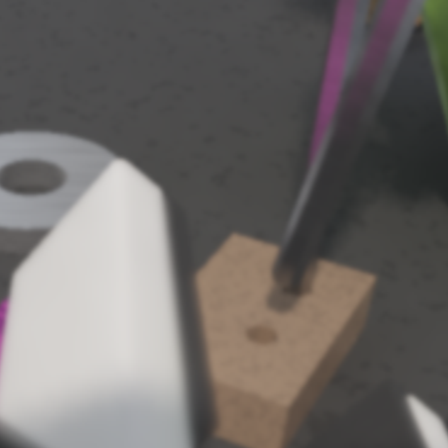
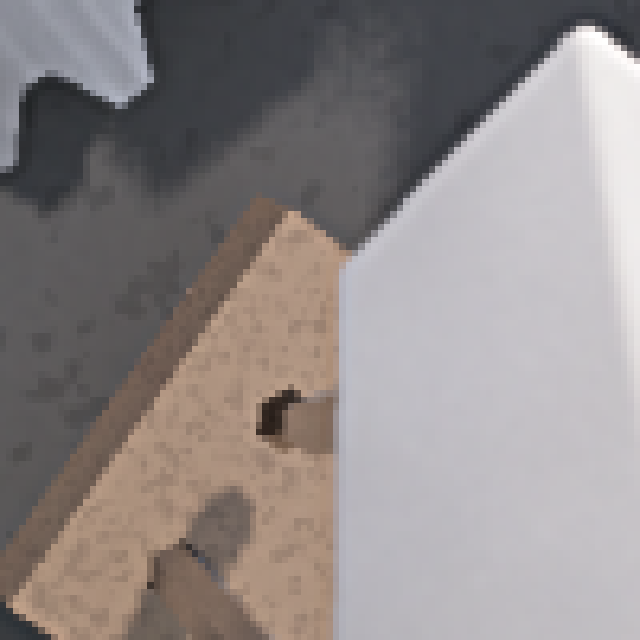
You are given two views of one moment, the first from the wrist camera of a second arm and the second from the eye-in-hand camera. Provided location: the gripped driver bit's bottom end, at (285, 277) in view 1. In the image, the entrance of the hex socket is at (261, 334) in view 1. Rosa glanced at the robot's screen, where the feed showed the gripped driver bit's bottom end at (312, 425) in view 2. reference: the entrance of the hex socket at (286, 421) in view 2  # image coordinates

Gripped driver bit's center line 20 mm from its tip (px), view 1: (339, 148)
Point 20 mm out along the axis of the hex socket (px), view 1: (285, 196)
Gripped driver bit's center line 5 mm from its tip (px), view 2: (328, 422)
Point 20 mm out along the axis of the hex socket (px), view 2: (379, 489)
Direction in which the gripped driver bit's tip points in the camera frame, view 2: [-0.15, 0.02, 0.99]
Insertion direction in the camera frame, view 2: [-0.23, -0.22, 0.95]
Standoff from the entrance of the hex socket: 9.9 mm
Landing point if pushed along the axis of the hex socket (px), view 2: (270, 394)
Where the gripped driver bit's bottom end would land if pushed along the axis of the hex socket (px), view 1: (273, 342)
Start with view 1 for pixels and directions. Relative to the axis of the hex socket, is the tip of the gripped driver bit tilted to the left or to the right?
Left
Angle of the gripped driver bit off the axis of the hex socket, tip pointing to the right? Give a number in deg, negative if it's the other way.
-8.9
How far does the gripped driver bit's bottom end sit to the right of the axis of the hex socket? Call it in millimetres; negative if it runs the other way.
1.7
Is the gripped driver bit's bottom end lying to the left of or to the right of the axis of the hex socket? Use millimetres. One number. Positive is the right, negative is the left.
1.7
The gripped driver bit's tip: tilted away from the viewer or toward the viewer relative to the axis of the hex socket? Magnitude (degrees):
11.7° away
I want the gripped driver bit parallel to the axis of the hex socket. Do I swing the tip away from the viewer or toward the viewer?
Toward
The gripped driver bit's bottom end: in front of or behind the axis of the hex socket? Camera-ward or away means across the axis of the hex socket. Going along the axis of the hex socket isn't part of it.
In front
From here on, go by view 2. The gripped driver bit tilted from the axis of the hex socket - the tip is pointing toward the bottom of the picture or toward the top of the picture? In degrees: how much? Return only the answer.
13.9° down
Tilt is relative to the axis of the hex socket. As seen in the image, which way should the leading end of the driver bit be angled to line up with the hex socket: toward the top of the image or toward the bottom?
top
